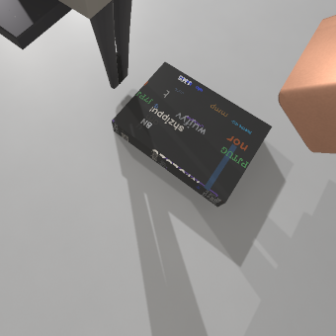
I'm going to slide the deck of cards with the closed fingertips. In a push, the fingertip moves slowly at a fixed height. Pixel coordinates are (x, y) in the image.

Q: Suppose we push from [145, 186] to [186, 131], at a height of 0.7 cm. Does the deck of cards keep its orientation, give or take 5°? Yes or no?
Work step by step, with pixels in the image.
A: In the image, it goes mostly up.
The center of mass is at [189, 128].
The push's line passes through the center of mass.
Pushing up, through the center of mass, slides it with almost no turn.
Answer: Yes
